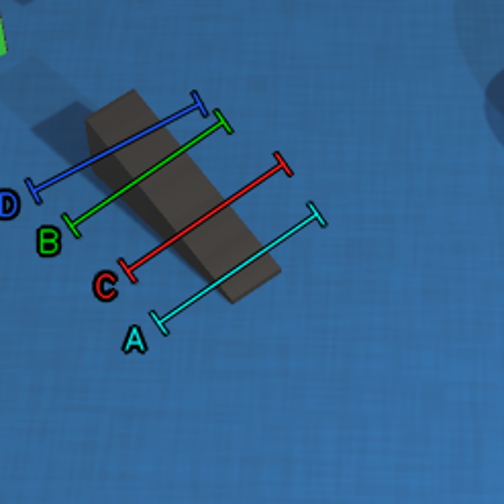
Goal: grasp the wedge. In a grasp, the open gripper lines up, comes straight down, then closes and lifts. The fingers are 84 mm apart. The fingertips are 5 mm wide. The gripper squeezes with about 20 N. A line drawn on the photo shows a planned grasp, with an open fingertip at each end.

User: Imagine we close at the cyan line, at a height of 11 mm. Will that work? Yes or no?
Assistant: No
